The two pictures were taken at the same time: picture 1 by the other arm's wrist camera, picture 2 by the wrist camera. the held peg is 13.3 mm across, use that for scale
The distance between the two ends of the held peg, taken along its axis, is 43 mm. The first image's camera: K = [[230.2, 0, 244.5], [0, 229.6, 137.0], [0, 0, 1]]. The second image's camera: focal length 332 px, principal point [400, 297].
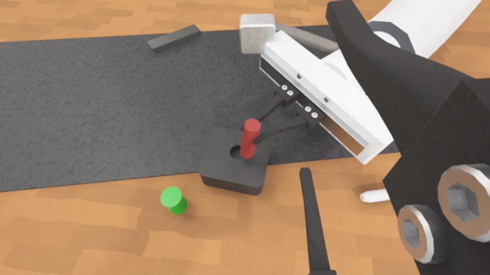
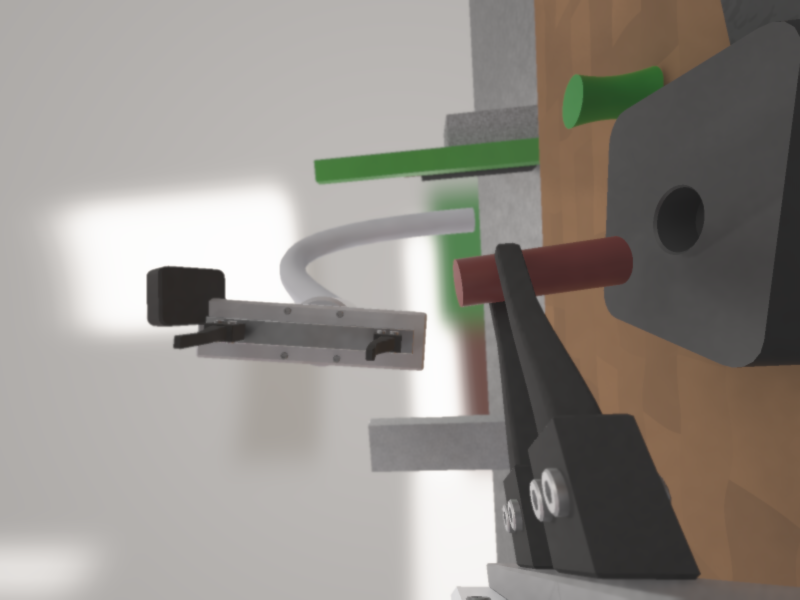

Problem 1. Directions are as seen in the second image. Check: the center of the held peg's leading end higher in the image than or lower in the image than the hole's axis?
Lower
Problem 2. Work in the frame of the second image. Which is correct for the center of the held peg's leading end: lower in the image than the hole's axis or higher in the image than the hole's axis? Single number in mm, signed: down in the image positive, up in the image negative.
9.2
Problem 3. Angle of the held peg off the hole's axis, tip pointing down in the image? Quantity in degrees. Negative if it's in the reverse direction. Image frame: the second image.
-4
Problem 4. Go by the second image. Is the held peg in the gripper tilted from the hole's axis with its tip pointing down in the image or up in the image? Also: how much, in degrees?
4 degrees up
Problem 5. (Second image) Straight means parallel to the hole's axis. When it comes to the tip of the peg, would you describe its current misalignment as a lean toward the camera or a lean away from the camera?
Away
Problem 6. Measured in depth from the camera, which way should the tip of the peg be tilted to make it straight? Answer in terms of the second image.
Toward the camera
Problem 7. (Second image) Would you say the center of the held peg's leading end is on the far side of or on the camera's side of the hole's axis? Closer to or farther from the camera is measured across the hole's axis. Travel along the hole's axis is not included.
Far side
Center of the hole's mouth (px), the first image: [238, 151]
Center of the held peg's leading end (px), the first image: [246, 152]
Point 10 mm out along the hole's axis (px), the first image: [238, 147]
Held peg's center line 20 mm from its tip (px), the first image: [249, 141]
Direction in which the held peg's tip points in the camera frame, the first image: [-0.10, 0.56, 0.82]
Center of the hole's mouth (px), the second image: [676, 220]
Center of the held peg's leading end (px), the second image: [616, 260]
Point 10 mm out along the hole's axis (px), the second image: [634, 223]
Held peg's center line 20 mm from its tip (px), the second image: [542, 271]
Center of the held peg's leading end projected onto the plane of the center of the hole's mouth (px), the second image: [660, 257]
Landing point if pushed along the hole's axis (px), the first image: [246, 157]
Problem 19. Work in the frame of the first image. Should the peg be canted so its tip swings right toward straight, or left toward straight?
Right
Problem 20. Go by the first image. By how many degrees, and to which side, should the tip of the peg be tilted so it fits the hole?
5° to the right
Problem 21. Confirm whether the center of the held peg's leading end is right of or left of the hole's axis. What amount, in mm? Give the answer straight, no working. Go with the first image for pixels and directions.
8.4 mm right
